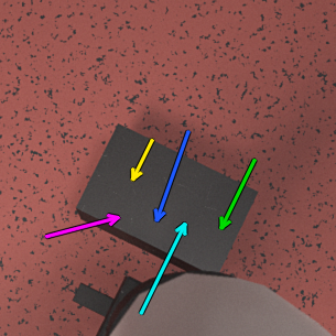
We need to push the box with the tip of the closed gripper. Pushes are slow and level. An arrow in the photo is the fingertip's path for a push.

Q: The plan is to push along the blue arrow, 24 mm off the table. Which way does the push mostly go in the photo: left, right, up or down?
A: down

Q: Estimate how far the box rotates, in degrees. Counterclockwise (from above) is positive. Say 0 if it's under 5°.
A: 0
